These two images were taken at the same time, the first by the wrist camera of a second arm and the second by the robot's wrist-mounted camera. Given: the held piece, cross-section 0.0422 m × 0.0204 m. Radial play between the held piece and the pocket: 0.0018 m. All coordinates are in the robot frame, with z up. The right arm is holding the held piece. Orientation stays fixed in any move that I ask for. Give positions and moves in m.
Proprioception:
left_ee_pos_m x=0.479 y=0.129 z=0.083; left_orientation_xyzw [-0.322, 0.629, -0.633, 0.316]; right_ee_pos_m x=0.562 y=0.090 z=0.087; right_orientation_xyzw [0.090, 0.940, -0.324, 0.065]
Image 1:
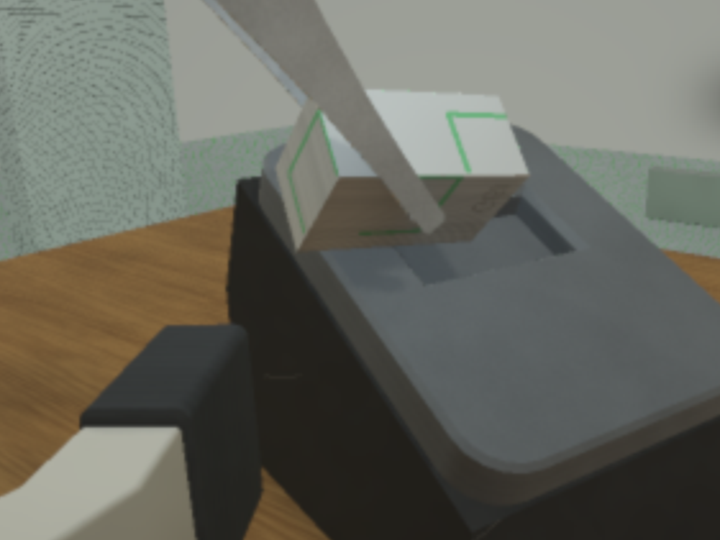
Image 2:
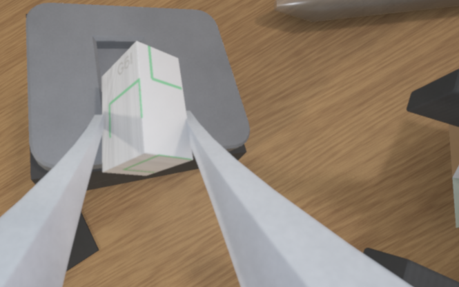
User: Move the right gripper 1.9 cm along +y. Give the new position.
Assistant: x=0.562 y=0.109 z=0.087
